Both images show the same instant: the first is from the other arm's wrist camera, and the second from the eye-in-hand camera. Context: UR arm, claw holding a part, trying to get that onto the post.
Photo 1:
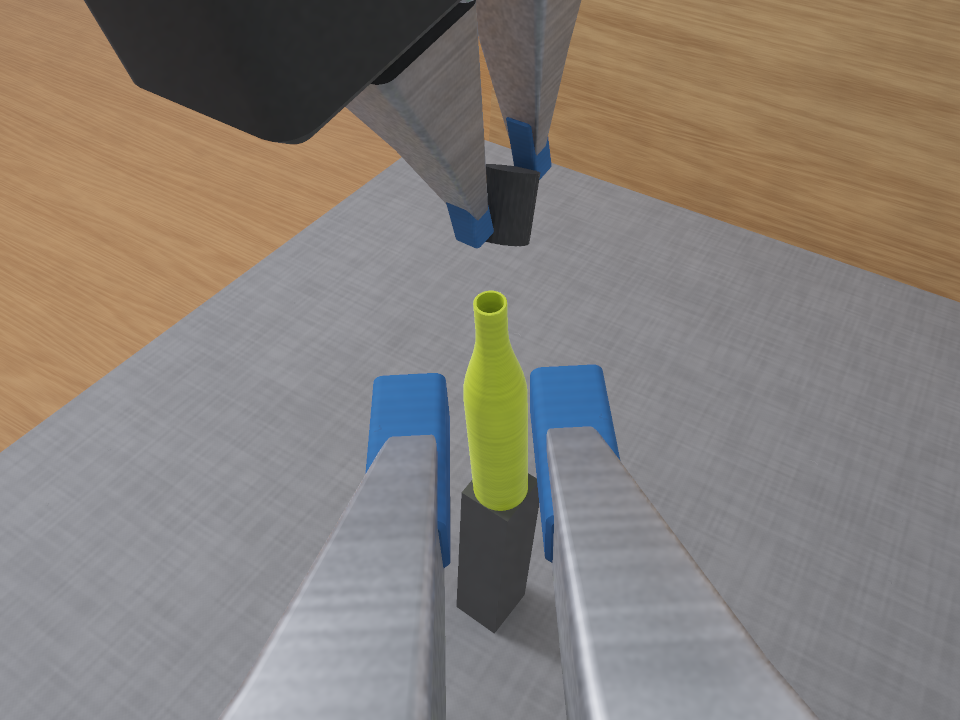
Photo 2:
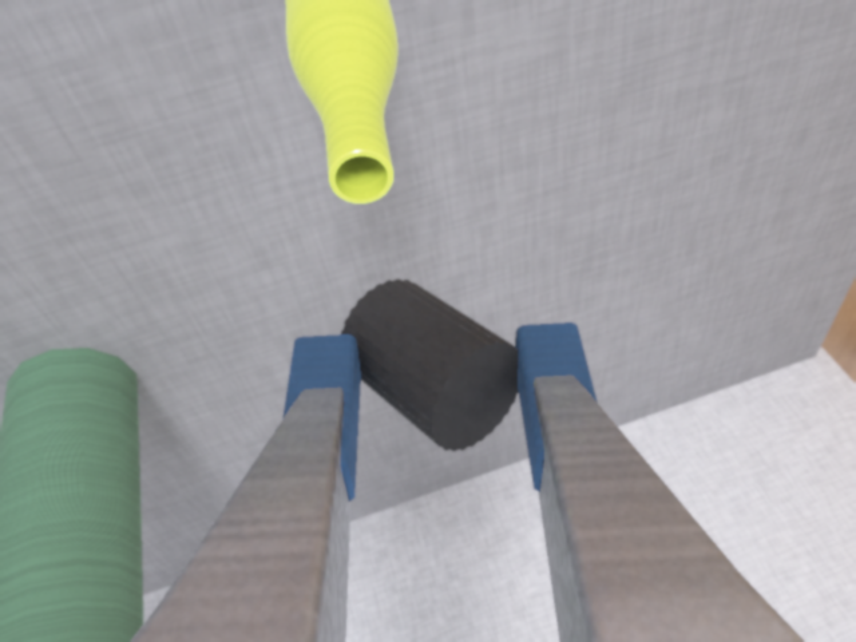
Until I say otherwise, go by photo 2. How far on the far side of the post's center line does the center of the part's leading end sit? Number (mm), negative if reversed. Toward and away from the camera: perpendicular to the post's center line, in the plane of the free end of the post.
+5.0

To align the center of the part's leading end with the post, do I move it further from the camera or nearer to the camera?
nearer

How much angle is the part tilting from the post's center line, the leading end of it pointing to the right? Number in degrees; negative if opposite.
-32

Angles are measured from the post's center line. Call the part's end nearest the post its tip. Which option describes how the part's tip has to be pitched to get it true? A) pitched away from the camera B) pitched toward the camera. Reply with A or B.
B

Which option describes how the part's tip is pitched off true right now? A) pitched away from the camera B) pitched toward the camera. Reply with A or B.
A

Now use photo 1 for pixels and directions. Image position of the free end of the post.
(490,302)

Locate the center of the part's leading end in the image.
(502,239)

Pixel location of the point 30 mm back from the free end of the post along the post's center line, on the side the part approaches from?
(485,227)

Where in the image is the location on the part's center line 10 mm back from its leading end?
(507,202)

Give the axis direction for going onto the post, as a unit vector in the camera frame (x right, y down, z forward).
[0.05, 0.62, 0.78]

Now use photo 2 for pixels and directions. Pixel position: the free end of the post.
(361,178)

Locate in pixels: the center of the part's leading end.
(385,328)

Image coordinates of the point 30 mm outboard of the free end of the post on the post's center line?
(380,317)

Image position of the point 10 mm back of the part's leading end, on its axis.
(432,363)

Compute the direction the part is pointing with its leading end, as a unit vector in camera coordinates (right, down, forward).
[-0.63, -0.43, 0.65]

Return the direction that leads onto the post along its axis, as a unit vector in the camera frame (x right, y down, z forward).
[-0.15, -0.73, 0.66]

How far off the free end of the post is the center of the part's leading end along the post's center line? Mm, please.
27.7 mm

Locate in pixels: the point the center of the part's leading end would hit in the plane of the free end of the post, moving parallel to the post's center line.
(367,203)

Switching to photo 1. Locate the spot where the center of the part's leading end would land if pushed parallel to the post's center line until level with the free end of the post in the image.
(504,308)

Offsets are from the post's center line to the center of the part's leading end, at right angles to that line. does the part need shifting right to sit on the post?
no

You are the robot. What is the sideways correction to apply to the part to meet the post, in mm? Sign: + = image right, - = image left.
-4.2 mm
